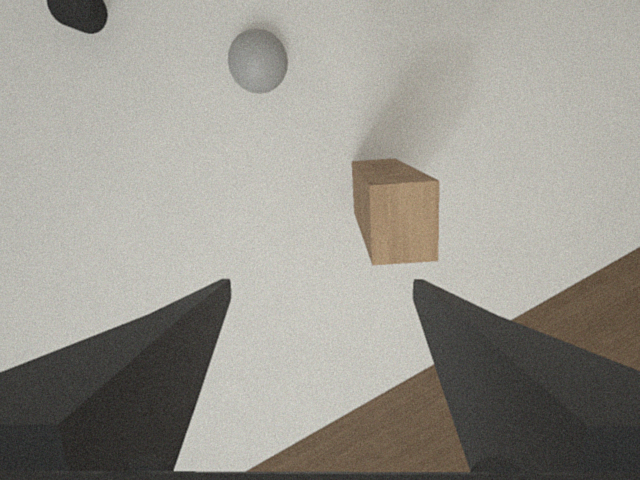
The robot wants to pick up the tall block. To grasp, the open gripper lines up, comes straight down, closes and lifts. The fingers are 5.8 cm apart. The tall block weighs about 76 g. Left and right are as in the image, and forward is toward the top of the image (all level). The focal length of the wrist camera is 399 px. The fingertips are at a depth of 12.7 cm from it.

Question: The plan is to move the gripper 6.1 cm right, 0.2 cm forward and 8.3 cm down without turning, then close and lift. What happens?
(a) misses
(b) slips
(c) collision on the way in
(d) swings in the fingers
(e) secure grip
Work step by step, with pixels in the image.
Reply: Open fingertips: (383, 219) and (495, 219)
Their height above the table: 8.4 cm
Way in: a finger hits the tall block at (391, 238).
Answer: c
